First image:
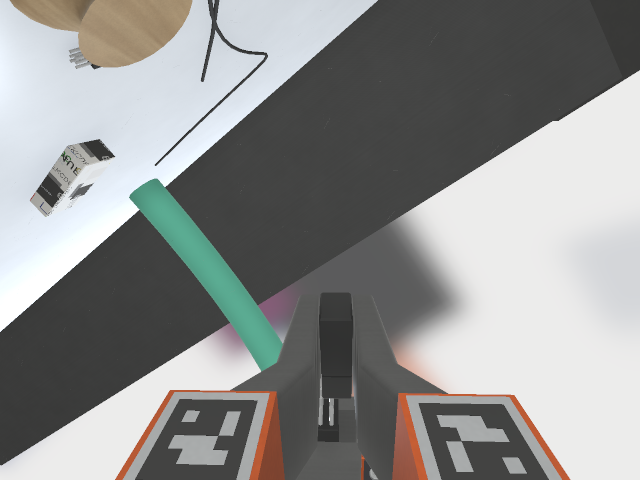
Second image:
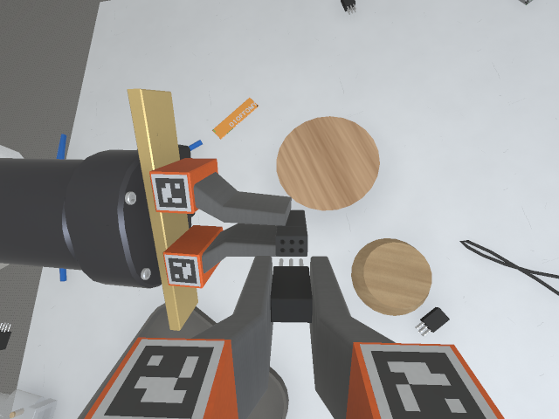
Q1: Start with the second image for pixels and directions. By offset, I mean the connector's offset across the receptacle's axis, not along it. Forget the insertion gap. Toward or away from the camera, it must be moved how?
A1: Toward the camera

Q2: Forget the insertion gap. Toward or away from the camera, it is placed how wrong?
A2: Too far away from the camera
